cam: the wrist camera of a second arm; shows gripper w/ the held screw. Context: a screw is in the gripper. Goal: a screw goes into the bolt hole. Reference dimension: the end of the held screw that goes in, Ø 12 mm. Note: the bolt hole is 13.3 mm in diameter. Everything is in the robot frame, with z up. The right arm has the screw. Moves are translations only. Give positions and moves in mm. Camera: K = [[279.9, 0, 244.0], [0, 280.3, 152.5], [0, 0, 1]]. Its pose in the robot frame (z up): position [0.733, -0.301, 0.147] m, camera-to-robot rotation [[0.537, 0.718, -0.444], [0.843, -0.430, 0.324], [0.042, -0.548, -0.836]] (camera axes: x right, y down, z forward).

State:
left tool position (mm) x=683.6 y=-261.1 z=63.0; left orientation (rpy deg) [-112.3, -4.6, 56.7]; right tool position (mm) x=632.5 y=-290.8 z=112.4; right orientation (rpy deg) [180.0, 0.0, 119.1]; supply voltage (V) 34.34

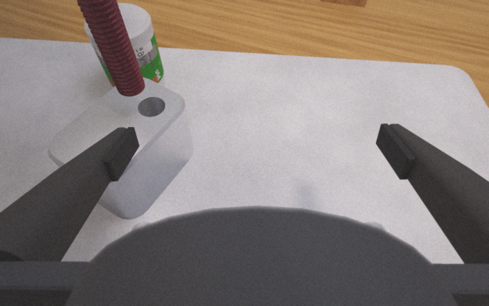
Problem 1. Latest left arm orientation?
[-112.3, -4.6, 56.7]
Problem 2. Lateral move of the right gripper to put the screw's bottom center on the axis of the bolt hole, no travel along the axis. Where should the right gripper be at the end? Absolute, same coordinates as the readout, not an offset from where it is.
x=631.2 y=-285.2 z=112.4
